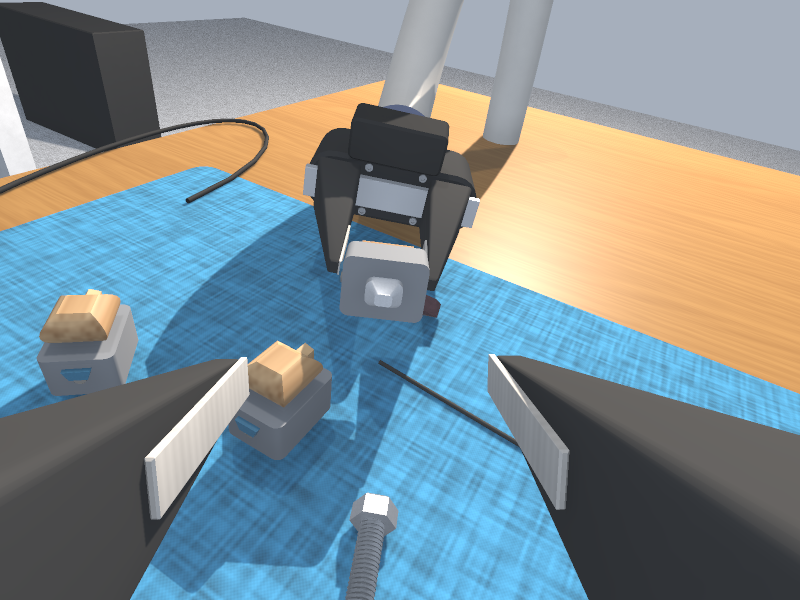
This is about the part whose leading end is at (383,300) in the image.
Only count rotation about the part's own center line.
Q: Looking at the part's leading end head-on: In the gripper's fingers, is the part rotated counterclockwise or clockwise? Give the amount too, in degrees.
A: 4° counterclockwise
